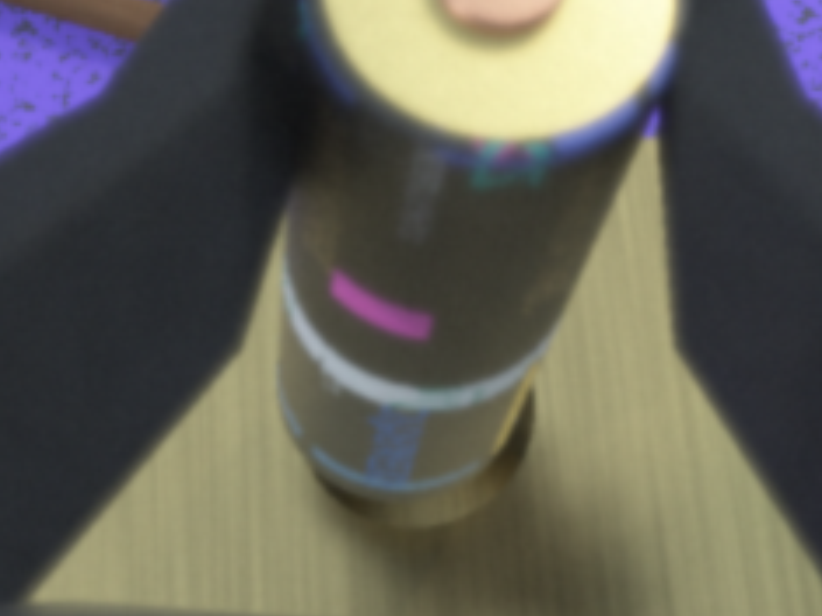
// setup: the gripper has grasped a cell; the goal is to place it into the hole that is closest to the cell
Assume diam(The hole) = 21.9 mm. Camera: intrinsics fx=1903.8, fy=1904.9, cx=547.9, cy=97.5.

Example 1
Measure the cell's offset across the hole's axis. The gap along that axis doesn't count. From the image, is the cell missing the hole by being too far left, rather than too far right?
Yes
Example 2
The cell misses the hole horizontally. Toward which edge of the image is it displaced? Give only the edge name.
left
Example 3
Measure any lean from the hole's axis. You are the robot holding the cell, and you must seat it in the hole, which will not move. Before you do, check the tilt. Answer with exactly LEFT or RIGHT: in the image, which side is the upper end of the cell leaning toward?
RIGHT
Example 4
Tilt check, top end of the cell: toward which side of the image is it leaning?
Right
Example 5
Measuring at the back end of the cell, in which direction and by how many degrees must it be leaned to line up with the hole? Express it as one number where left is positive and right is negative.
+8°
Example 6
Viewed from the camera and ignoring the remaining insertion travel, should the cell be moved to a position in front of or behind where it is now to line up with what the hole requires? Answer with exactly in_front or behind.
behind
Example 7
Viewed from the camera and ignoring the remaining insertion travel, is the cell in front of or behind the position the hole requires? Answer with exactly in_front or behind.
in_front
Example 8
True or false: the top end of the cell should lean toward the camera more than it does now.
False
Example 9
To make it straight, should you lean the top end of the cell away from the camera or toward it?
away
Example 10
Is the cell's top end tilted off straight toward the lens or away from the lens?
Toward the lens, 2 degrees.
